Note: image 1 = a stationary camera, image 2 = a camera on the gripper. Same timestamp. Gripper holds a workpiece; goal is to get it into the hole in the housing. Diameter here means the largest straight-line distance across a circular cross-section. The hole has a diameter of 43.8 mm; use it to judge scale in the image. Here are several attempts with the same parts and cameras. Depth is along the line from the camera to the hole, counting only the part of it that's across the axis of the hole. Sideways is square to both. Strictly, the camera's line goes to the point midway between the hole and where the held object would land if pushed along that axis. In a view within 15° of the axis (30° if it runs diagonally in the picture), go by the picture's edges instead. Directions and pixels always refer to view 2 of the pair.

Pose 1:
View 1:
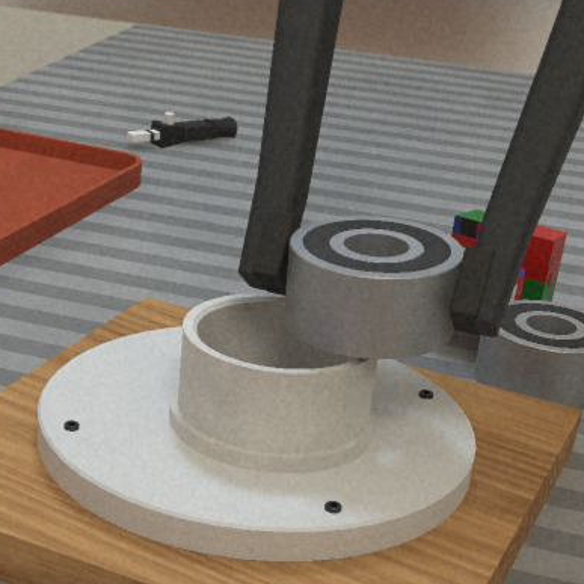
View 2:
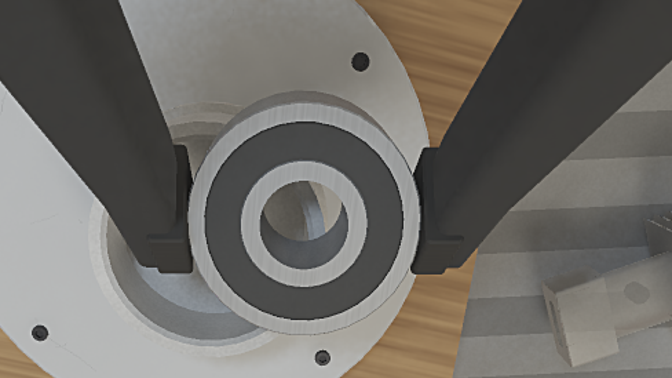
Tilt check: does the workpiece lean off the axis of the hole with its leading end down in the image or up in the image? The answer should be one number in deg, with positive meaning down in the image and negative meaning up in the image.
-2
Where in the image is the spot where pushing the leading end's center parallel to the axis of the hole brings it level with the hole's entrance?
[301, 199]
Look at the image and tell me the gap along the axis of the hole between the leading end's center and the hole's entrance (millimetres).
3 mm

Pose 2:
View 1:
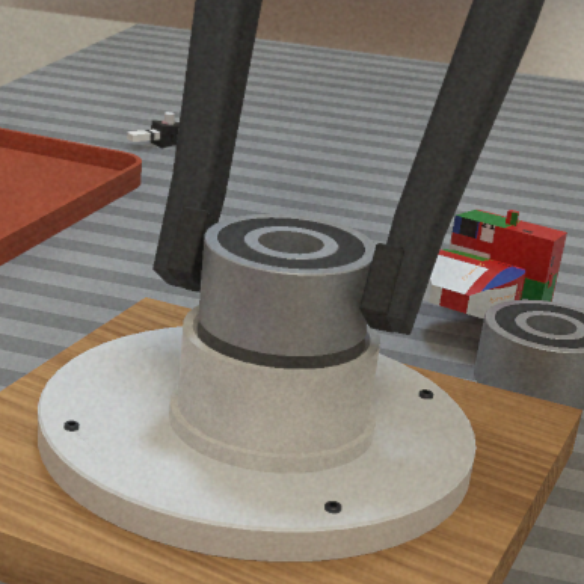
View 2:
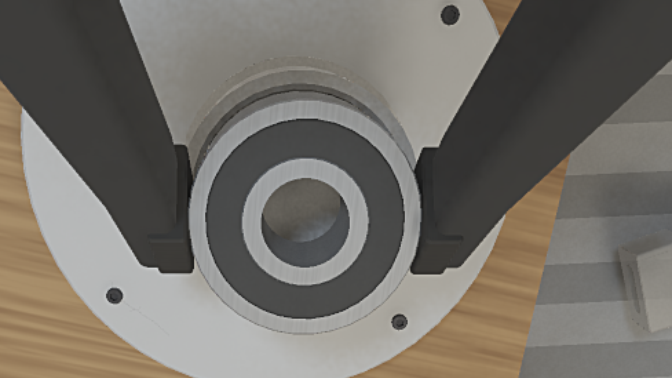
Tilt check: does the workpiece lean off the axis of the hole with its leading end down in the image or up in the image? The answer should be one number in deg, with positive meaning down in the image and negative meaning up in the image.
0
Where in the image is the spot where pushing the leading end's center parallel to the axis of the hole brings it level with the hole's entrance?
[300, 200]
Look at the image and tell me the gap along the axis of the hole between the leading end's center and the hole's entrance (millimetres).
3 mm

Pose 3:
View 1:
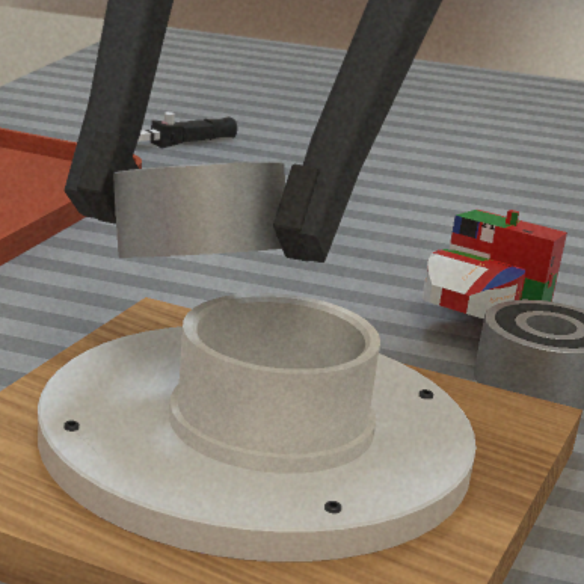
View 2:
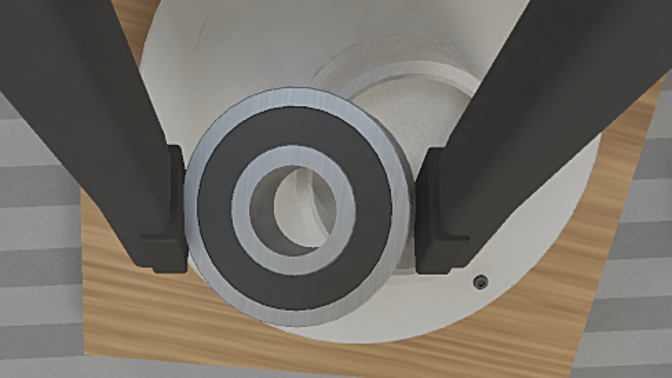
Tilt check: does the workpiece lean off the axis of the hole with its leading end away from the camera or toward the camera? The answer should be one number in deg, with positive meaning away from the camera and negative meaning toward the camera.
+19
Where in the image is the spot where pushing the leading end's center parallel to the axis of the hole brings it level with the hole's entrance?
[308, 183]
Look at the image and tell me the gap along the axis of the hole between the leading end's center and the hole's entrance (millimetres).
17 mm

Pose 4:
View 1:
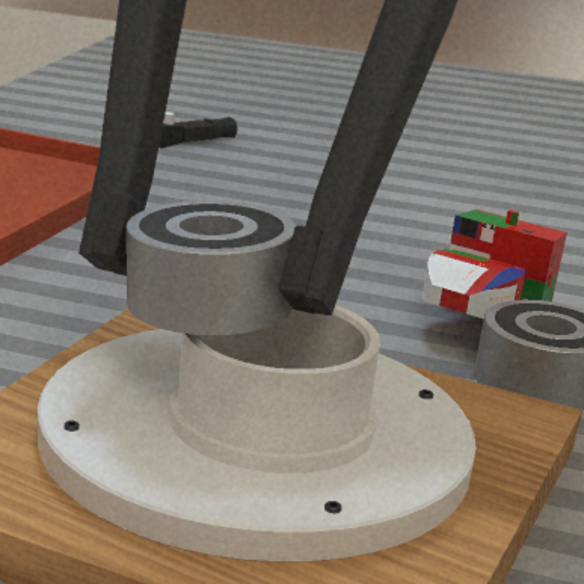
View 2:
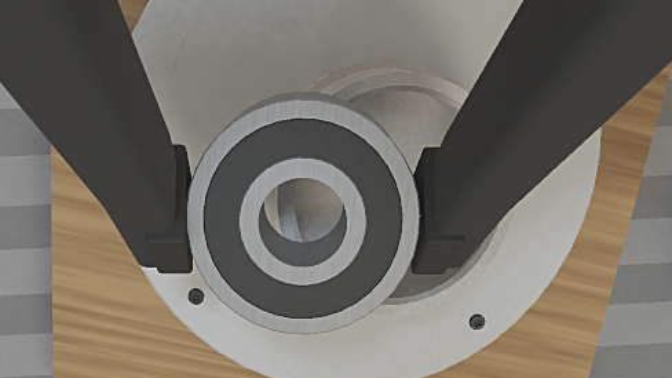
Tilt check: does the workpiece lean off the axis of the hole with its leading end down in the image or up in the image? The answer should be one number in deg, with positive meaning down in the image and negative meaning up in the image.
0
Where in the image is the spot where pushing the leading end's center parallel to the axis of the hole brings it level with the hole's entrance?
[302, 199]
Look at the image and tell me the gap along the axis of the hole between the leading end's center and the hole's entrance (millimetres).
3 mm

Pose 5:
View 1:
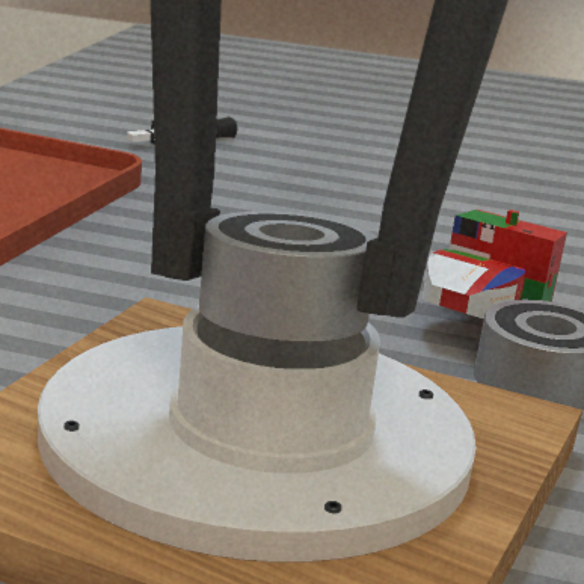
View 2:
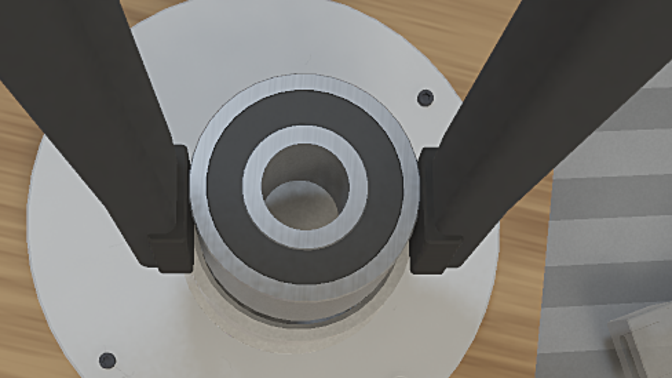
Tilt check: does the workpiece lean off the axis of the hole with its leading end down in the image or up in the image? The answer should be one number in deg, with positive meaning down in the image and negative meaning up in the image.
+5
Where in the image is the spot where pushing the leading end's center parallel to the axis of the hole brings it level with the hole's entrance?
[298, 223]
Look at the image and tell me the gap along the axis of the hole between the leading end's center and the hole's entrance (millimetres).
5 mm

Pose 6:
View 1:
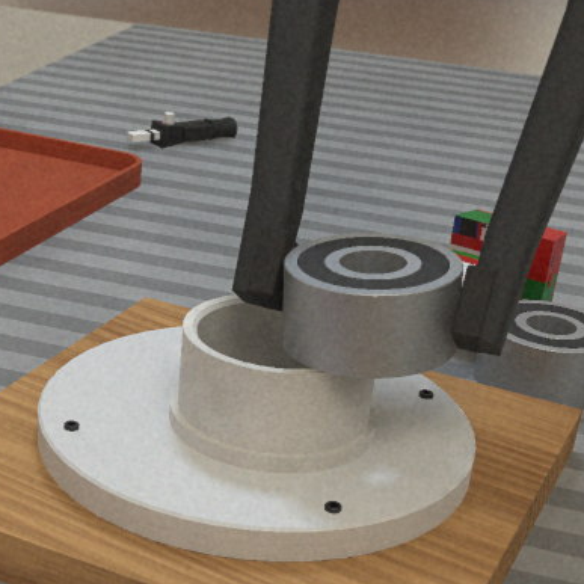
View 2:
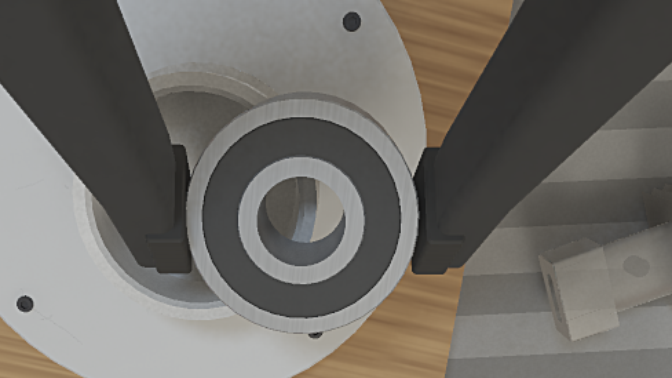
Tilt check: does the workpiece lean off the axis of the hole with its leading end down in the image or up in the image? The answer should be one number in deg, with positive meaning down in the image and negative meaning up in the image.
-1
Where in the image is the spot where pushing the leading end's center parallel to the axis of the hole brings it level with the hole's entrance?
[304, 201]
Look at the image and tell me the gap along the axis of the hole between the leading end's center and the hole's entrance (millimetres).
2 mm
